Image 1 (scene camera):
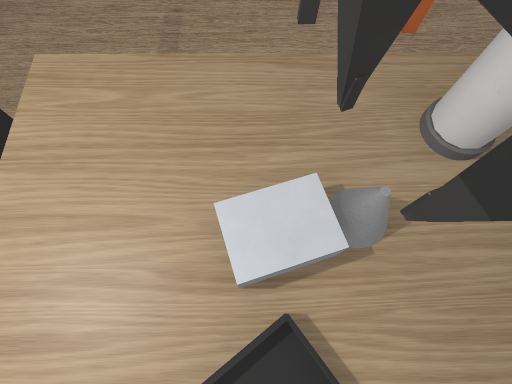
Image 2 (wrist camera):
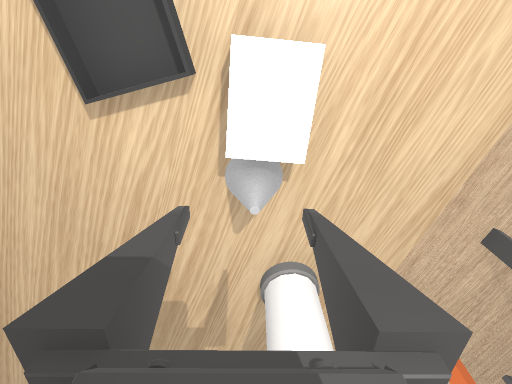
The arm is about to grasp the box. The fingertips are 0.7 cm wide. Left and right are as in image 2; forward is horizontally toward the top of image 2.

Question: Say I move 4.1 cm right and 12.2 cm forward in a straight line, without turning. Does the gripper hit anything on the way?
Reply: No.
